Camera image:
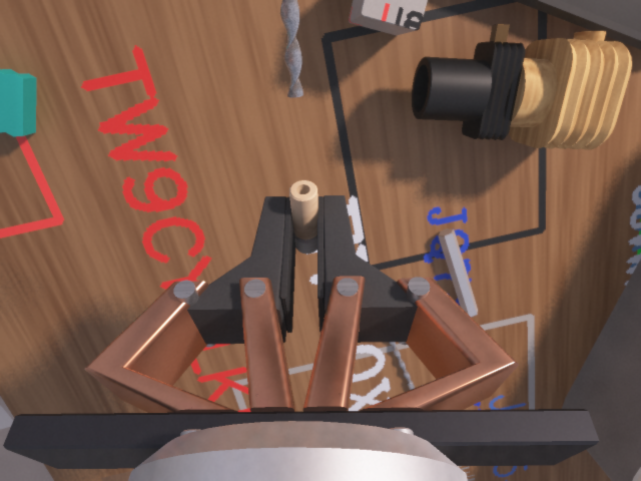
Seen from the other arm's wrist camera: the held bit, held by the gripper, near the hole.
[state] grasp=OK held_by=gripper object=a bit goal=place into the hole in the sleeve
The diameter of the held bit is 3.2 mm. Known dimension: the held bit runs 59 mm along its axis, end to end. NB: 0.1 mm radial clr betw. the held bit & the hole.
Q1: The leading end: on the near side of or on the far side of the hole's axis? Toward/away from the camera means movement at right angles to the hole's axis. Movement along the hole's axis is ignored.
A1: Near side
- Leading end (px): [295, 95]
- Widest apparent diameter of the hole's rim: 14 px
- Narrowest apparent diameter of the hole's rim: 10 px
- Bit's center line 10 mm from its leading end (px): [292, 45]
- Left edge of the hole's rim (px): [296, 190]
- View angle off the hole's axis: 44°
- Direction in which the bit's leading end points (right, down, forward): [0.01, 0.58, 0.81]
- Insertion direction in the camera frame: [0.02, 0.60, 0.80]
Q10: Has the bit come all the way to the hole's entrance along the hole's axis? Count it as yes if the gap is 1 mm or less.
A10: No
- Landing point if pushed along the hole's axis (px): [303, 193]
